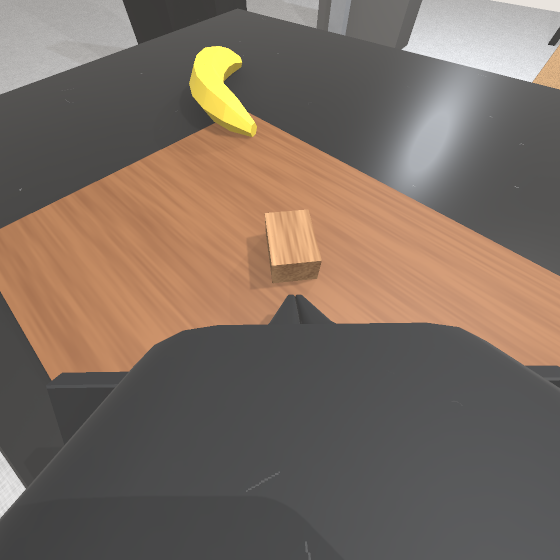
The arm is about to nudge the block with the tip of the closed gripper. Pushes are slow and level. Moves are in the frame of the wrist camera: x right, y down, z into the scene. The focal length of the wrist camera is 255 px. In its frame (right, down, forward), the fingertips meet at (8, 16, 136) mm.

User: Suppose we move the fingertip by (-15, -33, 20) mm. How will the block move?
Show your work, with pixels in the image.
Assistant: The push goes from (294, 309) to (268, 252).
In the image, it goes mostly up.
The center of mass is at (290, 245).
The push's line passes left of the center of mass.
Pushing up, left of the center of mass, turns it clockwise.
Answer: It slides, and turns clockwise by about 35° (seen from above).
